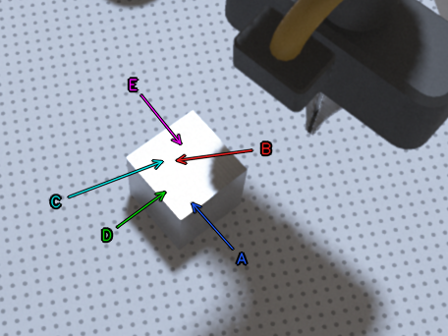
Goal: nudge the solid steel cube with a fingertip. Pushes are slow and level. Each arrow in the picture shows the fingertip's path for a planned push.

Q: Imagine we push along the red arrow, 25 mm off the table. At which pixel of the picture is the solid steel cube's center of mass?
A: (185, 181)

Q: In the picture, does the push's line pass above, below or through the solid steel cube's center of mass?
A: Above it

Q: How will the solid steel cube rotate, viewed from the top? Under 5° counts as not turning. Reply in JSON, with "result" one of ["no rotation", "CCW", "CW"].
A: {"result": "CCW"}
